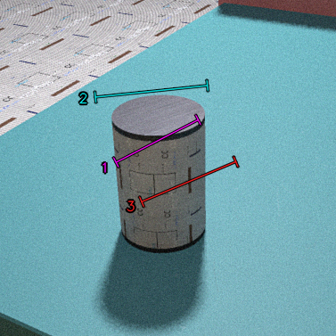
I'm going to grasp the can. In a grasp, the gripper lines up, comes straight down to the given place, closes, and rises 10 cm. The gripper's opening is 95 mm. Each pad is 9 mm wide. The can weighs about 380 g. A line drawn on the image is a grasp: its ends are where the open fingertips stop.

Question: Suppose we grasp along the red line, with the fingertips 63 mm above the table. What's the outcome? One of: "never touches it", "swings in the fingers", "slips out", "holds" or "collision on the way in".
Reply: slips out
